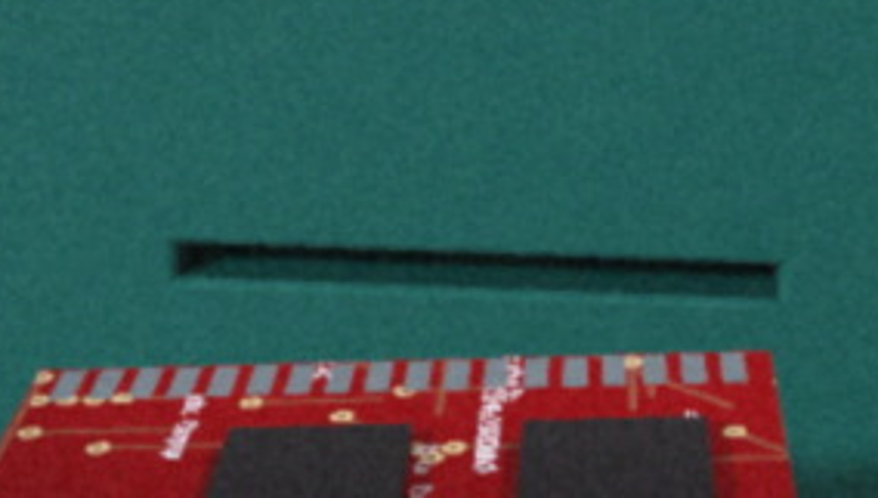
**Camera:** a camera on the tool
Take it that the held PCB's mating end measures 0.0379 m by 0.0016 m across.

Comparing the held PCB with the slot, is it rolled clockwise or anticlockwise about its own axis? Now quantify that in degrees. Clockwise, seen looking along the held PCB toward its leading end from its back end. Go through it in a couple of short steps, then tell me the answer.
Across its leading end, its midline runs from [43, 383] to [769, 363]
Matched to the slot, that would run from [42, 359] to [769, 387]
So it's rolled about 4° anticlockwise
=> Anticlockwise, 4°

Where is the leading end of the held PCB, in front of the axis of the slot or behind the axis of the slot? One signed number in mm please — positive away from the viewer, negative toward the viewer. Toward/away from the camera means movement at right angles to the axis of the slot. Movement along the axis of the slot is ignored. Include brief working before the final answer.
Leading end at [404, 373], slot at [477, 273]
Gap along the axis ≈ 27.7 mm
Pushed straight in, it lands at [440, 195]
Its miss has a component of 69.7 px toward the viewer
Scale that way ≈ 15.04 px/mm
Offset = 69.7 / 15.04 = 4.6 mm
=> -4.6

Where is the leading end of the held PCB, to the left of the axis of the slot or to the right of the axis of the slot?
Left

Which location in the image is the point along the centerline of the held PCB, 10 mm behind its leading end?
[386, 459]

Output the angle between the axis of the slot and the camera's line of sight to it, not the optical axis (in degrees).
21°

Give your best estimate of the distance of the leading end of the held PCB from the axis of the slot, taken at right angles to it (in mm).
5.6 mm

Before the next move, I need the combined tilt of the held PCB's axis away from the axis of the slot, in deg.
0°
